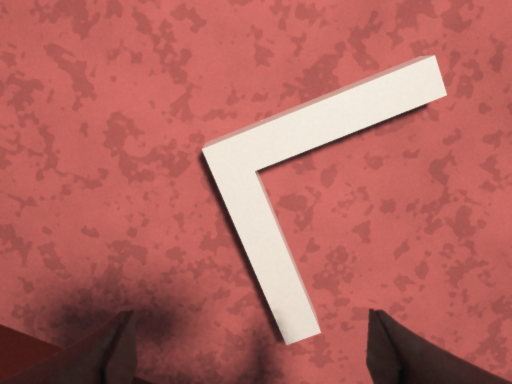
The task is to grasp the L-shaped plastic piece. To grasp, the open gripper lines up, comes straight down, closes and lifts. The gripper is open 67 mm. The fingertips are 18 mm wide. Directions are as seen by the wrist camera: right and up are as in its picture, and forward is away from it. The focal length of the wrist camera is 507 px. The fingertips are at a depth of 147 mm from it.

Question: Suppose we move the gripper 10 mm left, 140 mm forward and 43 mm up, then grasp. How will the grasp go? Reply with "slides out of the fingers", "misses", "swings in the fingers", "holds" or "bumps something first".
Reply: holds

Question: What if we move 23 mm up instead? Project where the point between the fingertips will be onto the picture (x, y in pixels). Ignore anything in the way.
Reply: (251, 256)

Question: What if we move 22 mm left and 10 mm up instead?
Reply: (175, 301)

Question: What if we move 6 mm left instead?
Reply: (229, 337)

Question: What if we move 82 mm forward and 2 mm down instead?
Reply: (253, 288)
